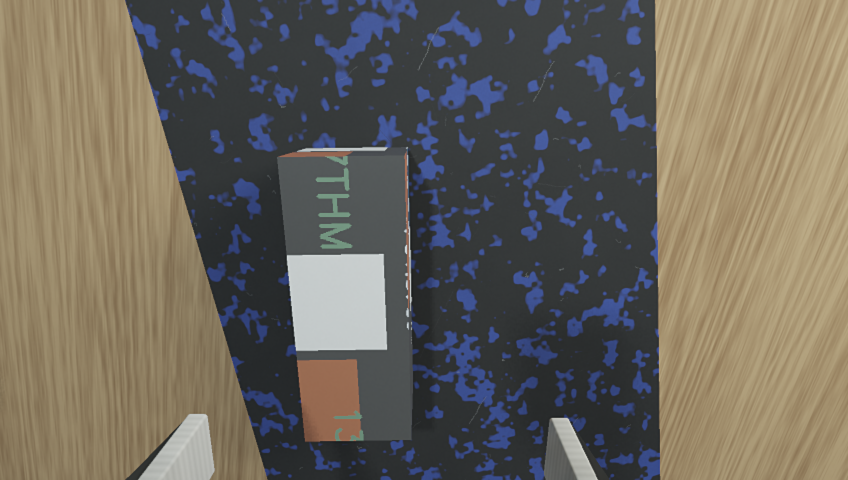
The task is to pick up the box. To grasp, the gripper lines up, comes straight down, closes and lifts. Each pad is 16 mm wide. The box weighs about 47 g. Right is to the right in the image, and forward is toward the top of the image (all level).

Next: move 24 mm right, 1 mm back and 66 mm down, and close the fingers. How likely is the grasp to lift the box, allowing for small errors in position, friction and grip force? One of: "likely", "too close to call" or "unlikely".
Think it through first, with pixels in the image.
Open fingertips: (342, 332) and (560, 334)
Their height above the table: 24 mm
Way in: a finger hits the box at (324, 371).
Answer: unlikely

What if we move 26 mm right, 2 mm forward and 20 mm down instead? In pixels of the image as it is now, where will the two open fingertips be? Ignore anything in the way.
(323, 392) and (612, 395)

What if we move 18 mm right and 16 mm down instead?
(293, 406) and (590, 409)

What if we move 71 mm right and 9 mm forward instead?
(478, 413) and (816, 416)

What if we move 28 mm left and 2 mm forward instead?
(105, 437) and (441, 440)

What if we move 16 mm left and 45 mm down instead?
(222, 355) and (468, 358)

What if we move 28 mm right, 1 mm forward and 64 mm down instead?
(352, 329) and (573, 332)

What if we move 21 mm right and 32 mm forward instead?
(281, 333) and (640, 338)
